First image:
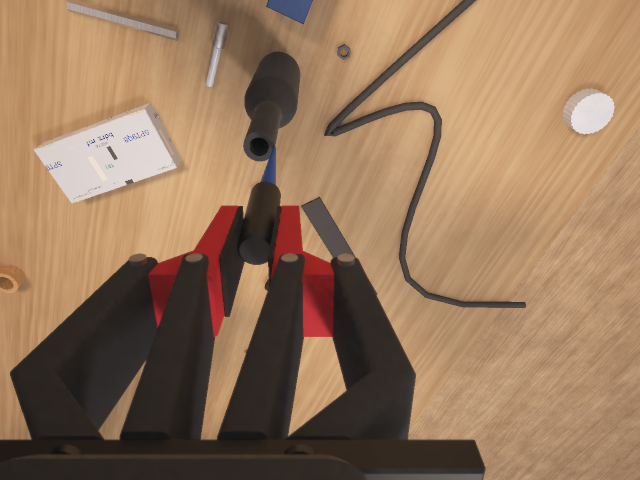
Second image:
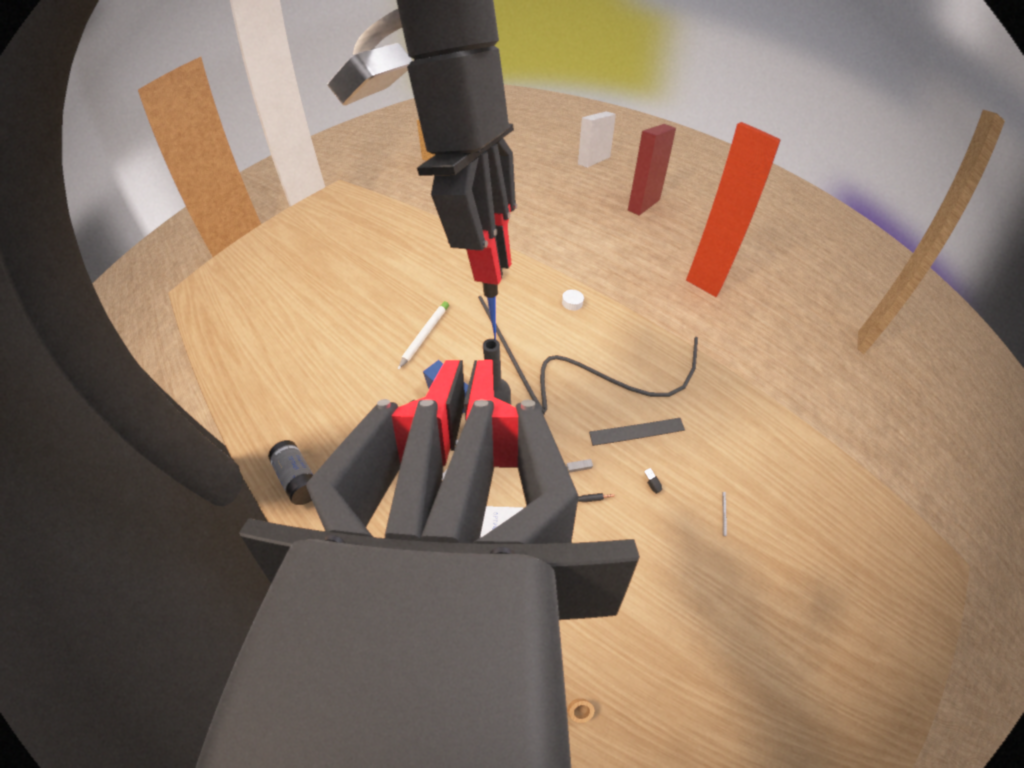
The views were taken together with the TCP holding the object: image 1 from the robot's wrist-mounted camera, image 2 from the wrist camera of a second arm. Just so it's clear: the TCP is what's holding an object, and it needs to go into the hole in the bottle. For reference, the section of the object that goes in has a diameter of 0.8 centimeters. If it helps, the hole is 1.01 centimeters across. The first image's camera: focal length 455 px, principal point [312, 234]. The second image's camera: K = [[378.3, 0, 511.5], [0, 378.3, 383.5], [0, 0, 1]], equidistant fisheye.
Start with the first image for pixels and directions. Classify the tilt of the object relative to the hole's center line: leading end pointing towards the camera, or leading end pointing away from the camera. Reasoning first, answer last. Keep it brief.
Leading end at [274, 148]
50 mm back along its center line: [266, 189]
If it were straight, that would be at [266, 192]
The difference has a component of 3.0 px towards the camera
At about 2.13 px/mm, that's 3.0 / 2.13 = 1.4 mm
Its tail end leans asin(1.4 / 50) = 2° that way, so its leading end points away from the camera
Final answer: away
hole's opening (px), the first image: [259, 146]
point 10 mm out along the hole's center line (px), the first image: [257, 154]
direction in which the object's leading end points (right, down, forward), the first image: [-0.01, -0.51, 0.86]
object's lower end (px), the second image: [495, 338]
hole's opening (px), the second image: [491, 344]
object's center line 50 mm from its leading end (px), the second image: [491, 298]
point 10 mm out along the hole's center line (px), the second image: [490, 337]
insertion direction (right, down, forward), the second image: [0.01, 0.57, 0.82]
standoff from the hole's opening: 0.2 mm
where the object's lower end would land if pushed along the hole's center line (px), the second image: [495, 339]
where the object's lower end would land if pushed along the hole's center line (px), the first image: [274, 148]
